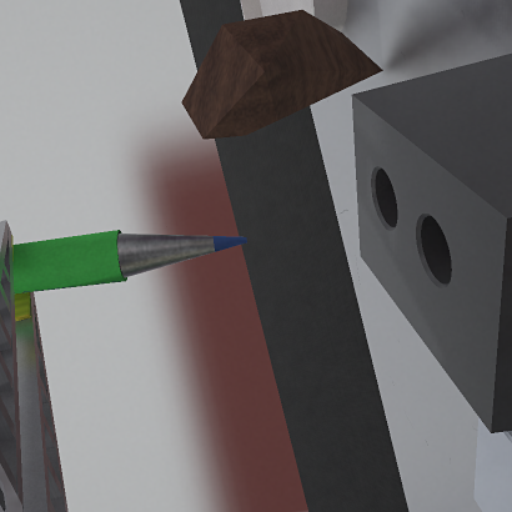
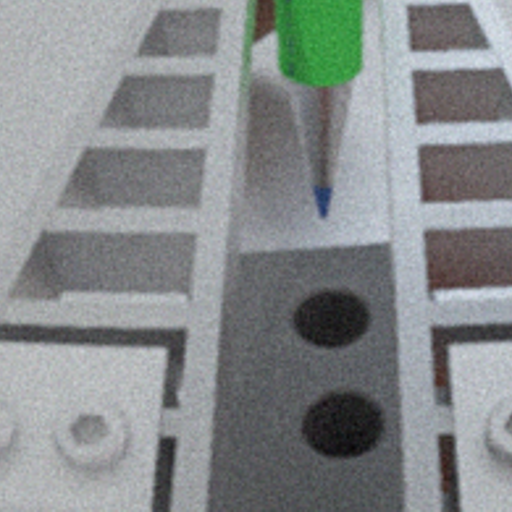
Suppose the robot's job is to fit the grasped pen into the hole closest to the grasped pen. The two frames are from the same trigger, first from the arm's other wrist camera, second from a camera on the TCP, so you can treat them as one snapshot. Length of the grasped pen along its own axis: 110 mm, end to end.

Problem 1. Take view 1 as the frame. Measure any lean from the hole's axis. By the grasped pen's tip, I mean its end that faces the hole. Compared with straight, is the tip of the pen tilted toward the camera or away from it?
The tip is tilted 6° toward the camera.
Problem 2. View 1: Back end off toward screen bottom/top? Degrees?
Toward screen top, 5°
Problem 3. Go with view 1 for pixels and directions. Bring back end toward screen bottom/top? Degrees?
Toward screen bottom, 5°
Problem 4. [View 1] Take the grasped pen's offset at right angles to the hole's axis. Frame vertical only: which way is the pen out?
Toward the bottom
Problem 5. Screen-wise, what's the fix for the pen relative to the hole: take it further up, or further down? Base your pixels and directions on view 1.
Take it further up on the screen.
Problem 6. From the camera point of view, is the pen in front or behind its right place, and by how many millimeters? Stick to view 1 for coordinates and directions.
In front, 2.3 mm
